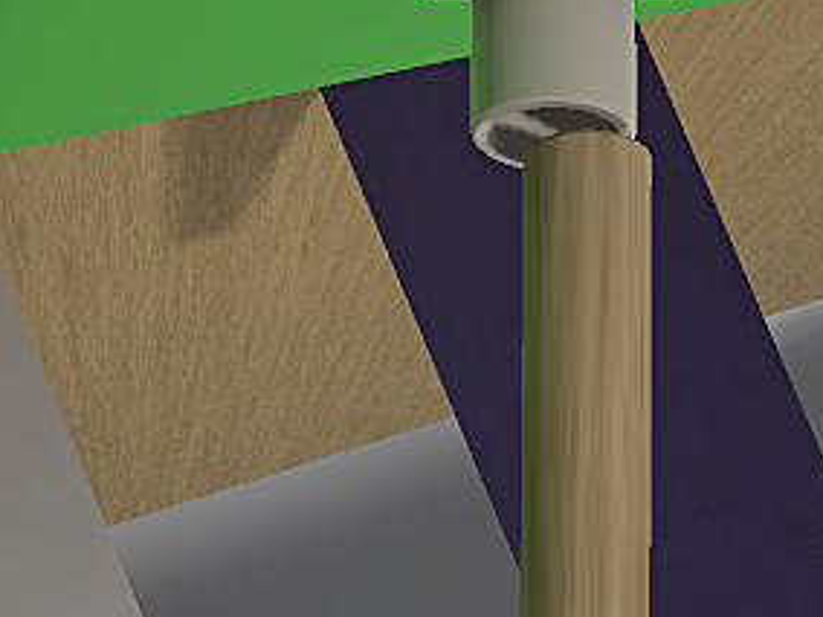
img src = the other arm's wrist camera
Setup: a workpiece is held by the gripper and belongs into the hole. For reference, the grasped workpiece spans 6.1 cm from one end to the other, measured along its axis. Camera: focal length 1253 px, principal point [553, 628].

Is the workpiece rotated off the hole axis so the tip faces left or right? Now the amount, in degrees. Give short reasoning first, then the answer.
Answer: Tip at [587, 153]
30 mm back along its center line: [585, 481]
If it were straight, that would be at [588, 479]
The difference has a component of 2.3 px left
At about 11.09 px/mm, that's 2.3 / 11.09 = 0.2 mm
Its tail end leans asin(0.2 / 30) = 0° that way
Answer: 0°

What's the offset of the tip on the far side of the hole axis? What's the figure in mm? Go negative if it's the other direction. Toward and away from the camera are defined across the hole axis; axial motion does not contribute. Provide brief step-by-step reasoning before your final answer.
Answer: Tip at [587, 153], hole at [553, 138]
Gap along the axis ≈ 2.1 mm
Pushed straight in, it lands at [587, 131]
Its miss has a component of 6.8 px toward the camera
Scale that way ≈ 4.87 px/mm
Offset = 6.8 / 4.87 = 1.4 mm
Answer: -1.4

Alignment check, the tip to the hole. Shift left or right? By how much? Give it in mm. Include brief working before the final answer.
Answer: Tip at [587, 153], hole at [553, 138]
Gap along the axis ≈ 2.1 mm
Pushed straight in, it lands at [587, 131]
Its miss has a component of 34.1 px right
Scale that way ≈ 10.88 px/mm
Offset = 34.1 / 10.88 = 3.1 mm
Answer: Left, 3.1 mm

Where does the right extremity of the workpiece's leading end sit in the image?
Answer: [644, 153]

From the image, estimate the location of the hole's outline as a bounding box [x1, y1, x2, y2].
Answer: [487, 107, 619, 166]

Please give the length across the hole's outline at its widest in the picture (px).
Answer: 132 px

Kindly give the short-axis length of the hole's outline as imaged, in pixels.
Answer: 59 px

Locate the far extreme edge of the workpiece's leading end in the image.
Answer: [586, 176]

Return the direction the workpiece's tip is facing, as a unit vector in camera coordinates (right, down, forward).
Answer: [0.01, -1.00, 0.03]

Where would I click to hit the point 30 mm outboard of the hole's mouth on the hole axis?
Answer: [553, 459]

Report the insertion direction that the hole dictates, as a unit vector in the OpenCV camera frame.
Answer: [0.00, -1.00, 0.05]
